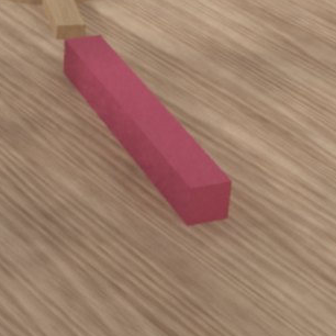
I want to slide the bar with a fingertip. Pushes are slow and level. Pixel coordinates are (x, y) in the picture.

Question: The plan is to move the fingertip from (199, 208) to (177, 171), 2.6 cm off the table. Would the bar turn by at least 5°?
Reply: No.
